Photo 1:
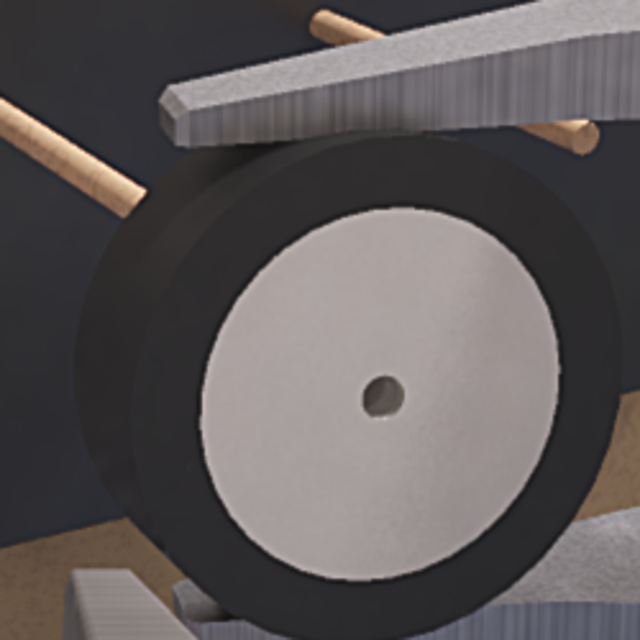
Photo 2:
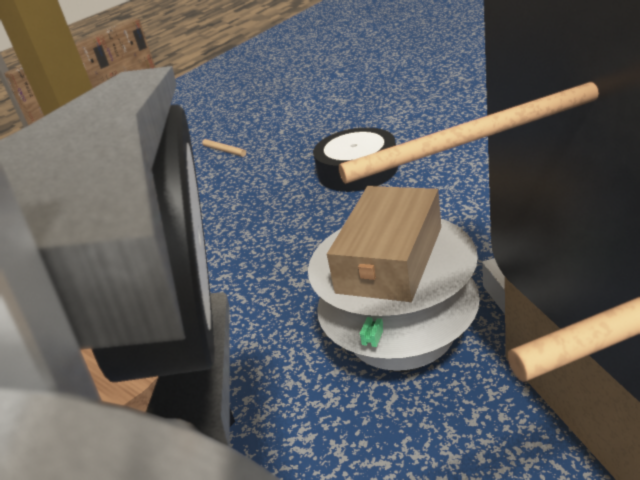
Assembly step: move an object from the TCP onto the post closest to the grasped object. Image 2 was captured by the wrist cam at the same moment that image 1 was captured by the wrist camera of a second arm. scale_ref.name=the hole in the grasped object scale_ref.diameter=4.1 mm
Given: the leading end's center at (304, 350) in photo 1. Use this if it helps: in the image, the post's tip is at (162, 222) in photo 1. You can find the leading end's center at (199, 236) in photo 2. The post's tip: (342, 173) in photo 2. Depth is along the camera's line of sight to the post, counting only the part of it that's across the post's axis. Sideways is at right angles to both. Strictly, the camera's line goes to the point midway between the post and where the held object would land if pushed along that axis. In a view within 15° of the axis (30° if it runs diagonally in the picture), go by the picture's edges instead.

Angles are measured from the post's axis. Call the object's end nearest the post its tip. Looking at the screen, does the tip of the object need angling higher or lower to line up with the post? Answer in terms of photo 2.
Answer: Higher
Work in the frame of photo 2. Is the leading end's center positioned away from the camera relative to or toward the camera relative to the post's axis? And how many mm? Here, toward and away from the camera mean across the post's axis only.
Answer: 1.9 mm away
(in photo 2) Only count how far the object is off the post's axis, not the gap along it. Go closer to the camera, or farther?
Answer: Closer.
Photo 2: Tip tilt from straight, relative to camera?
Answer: 3° toward the camera.
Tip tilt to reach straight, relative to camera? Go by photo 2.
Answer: 3° away from the camera.
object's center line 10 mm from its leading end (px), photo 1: (349, 377)
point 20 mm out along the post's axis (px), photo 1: (261, 287)
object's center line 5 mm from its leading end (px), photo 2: (171, 240)
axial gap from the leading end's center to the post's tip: 28.5 mm
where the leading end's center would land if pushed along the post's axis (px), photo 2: (344, 188)
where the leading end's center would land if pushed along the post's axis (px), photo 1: (159, 251)
